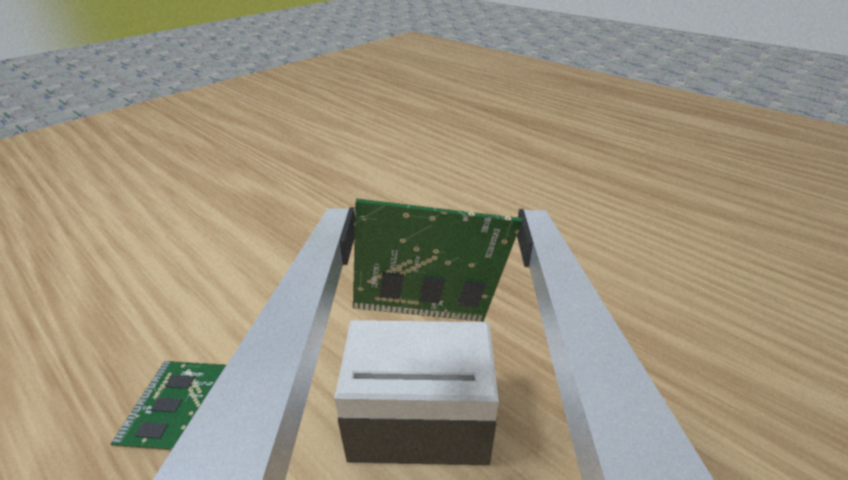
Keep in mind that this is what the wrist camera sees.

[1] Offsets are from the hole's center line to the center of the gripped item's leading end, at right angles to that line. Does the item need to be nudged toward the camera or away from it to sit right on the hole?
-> Toward it
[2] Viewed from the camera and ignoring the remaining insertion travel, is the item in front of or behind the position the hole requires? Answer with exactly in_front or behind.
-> behind
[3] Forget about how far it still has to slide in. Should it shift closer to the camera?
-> Yes
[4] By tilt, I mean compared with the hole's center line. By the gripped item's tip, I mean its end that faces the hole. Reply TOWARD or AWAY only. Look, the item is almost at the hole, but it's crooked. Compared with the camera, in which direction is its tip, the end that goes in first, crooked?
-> AWAY
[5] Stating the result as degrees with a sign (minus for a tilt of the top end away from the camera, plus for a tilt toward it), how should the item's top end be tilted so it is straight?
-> -9°
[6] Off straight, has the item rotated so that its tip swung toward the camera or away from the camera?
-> Away from the camera
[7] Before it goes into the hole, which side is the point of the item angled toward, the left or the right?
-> It's angled toward the left.
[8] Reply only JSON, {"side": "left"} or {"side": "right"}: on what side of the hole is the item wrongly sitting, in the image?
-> {"side": "right"}
